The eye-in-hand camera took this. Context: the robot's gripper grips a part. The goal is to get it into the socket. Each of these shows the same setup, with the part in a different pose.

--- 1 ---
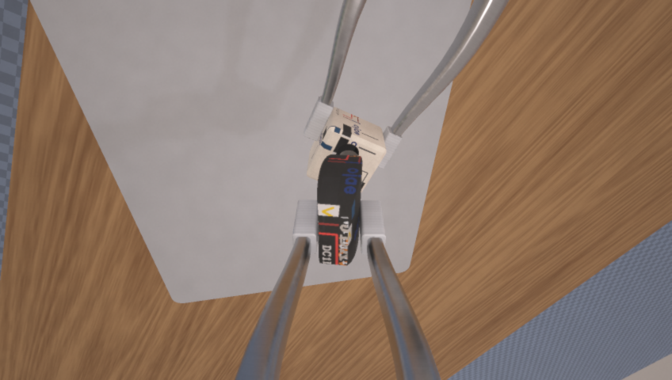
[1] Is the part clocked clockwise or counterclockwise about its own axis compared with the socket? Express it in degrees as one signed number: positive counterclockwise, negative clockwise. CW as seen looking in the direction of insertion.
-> 25
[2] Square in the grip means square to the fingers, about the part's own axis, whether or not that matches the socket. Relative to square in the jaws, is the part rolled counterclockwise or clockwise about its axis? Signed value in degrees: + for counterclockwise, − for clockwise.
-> 0
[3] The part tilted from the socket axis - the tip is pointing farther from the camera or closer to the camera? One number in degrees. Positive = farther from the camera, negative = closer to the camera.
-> 3
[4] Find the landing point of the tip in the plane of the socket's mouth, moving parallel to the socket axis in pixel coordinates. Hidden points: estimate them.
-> (348, 159)

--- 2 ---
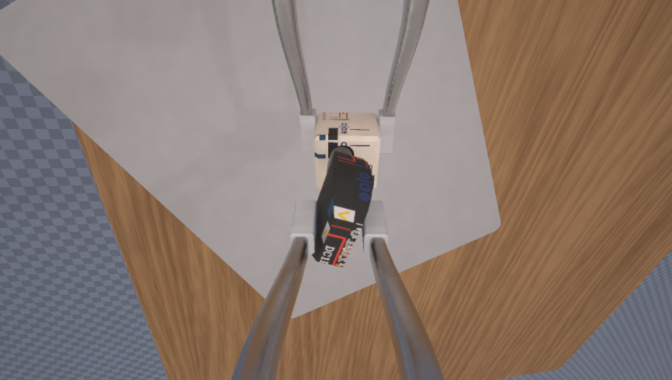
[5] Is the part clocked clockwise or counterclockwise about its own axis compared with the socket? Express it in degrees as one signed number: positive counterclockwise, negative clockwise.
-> -17
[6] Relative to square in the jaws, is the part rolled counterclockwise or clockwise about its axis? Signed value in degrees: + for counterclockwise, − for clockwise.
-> -17
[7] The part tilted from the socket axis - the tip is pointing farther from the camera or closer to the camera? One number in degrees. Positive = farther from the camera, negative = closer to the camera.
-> 3
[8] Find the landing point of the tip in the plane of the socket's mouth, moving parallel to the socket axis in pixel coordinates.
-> (339, 159)

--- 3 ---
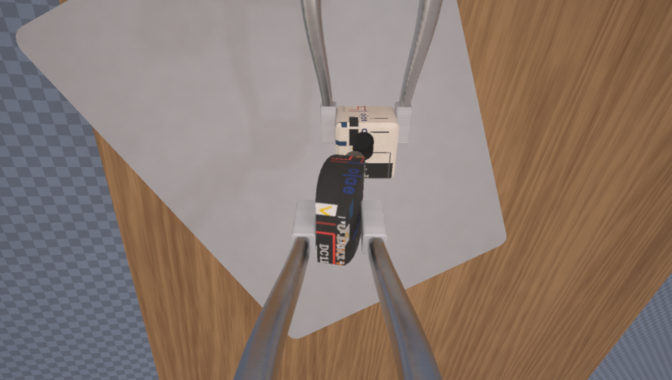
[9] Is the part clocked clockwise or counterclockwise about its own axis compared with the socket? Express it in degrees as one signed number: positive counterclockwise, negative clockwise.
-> 0
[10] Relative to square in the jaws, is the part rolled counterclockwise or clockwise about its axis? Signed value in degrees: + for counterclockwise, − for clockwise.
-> 0
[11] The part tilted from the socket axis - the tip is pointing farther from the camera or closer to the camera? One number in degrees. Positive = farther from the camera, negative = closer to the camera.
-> 2
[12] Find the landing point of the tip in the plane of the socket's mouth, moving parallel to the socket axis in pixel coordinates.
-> (354, 153)

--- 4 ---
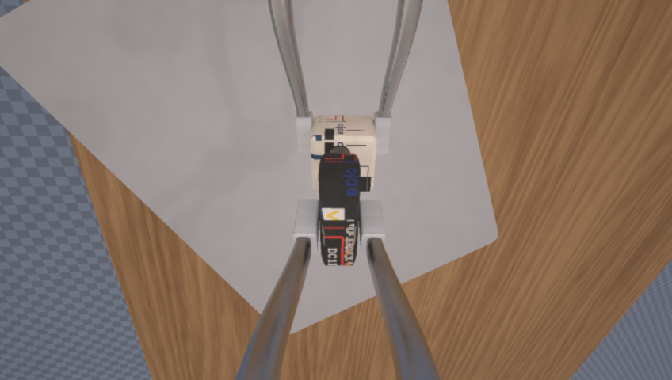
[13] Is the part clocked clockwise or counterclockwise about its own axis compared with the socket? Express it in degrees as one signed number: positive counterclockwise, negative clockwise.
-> 0
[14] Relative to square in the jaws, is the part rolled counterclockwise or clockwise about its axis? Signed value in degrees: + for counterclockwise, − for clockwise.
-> 0
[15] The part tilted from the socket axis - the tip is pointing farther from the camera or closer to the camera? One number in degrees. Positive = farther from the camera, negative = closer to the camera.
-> 0
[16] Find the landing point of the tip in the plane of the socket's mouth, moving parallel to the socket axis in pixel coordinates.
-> (339, 160)

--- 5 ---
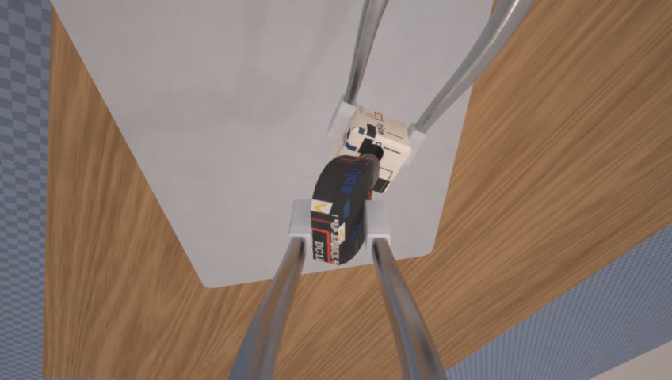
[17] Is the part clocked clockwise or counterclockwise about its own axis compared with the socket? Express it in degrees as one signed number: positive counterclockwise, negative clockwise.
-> 24
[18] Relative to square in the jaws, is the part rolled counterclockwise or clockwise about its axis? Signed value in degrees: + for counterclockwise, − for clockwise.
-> 1
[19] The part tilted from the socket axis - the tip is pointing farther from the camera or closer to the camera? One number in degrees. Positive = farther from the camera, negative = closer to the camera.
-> 10
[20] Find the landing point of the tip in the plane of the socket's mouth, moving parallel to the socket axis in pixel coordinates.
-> (369, 160)

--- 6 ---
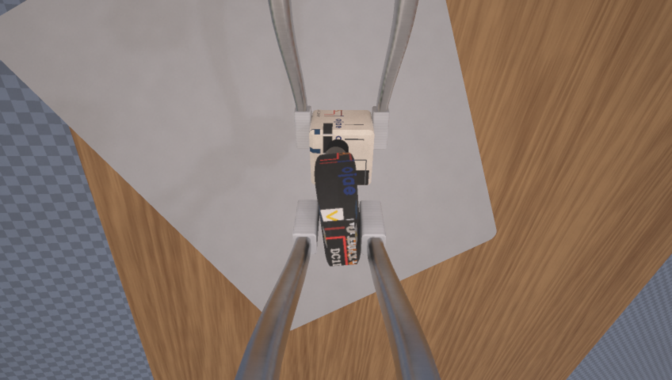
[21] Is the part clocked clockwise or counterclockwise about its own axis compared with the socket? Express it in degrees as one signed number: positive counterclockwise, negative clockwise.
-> 5
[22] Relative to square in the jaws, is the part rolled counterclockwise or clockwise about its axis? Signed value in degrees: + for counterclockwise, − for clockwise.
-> 5
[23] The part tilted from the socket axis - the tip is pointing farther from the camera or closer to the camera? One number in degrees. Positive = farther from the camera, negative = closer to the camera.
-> 0
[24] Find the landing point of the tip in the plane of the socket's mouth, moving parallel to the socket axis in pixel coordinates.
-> (336, 156)

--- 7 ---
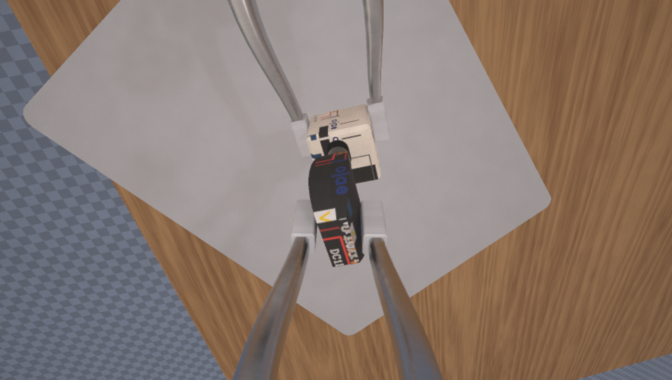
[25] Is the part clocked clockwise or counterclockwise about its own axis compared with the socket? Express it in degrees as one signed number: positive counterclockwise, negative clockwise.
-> 0
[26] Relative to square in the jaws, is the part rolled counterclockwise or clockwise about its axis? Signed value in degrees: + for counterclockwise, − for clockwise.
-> 14
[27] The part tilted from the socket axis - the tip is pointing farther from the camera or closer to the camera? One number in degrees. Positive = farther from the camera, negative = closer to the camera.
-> 0
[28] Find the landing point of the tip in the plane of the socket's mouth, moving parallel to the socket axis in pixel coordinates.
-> (339, 157)

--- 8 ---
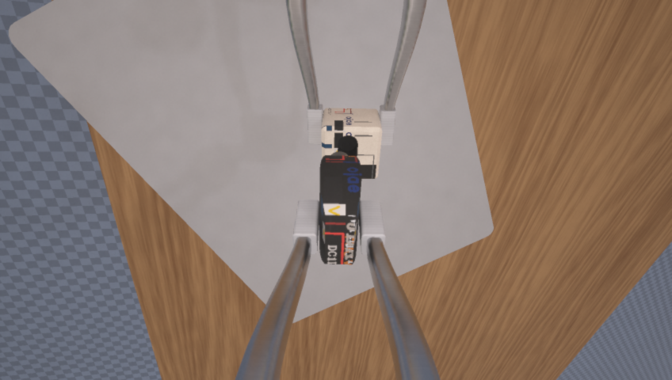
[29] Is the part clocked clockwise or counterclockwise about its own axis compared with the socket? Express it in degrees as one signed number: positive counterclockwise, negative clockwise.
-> -1
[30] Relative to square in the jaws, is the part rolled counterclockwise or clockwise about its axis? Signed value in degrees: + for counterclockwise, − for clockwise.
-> -1
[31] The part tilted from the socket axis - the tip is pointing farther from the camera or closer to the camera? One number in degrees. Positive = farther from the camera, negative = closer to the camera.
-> 4
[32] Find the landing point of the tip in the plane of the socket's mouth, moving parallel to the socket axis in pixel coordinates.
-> (339, 148)
